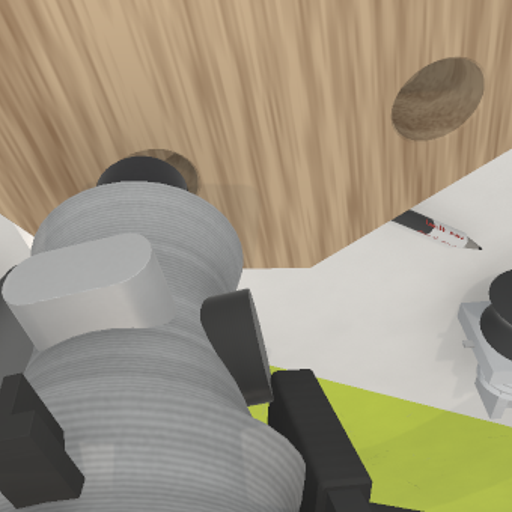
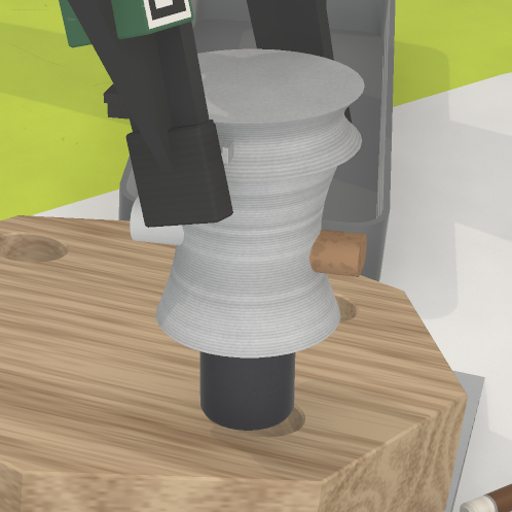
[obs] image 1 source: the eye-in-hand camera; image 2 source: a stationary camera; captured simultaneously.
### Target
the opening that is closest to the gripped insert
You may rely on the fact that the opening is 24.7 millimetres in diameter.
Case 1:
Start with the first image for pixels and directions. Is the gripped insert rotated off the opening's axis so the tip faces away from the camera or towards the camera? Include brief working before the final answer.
If it were straight, the gripped insert would be seen about 40° from end-on
It's seen about 37° from end-on
Its rear end leans 40 - 37 = 3° towards the camera, so its tip points away from the camera
=> Away
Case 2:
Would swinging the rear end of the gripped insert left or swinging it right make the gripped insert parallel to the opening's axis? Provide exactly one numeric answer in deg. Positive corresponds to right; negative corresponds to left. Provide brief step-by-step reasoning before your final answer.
Tip at (142, 192)
50 mm back along its center line: (132, 361)
If it were straight, that would be at (165, 368)
The difference has a component of 30.8 px left
At about 5.62 px/mm, that's 30.8 / 5.62 = 5.5 mm
Its rear end leans asin(5.5 / 50) = 6° that way, so its tip points right
=> 6
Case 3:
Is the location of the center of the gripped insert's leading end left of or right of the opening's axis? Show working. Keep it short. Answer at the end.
Tip at (142, 192), opening at (152, 189)
Gap along the axis ≈ 2.4 mm
Pushed straight in, it lands at (141, 186)
Its miss has a component of 11.0 px left
Scale that way ≈ 3.8 px/mm
Offset = 11.0 / 3.8 = 2.9 mm
=> Left
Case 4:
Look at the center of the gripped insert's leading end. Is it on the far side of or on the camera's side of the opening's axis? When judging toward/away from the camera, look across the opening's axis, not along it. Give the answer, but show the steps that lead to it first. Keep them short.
The first image: tip at (142, 192), opening at (152, 189)
The second image: tip at (247, 406), opening at (255, 412)
Let g be the gap along the axis, d the offset away from the first image's camera, and s the offset to the right in the first image
s ≈ -2.9 mm
In the first image it looks 0.5 mm out along the axis: 0.64 g + 0.77 d + 0.01 s = 0.5
In the second image it looks 1.2 mm out along the axis: 0.89 g - 0.16 d + 0.42 s = 1.2
Solving: g = 2.5 mm, d = -1.4 mm
=> Camera's side
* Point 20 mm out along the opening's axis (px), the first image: (161, 243)
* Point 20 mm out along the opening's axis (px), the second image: (264, 342)
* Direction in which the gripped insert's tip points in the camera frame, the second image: [0.03, 0.89, 0.46]
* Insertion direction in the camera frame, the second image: [-0.08, 0.91, 0.40]
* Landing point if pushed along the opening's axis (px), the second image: (245, 415)
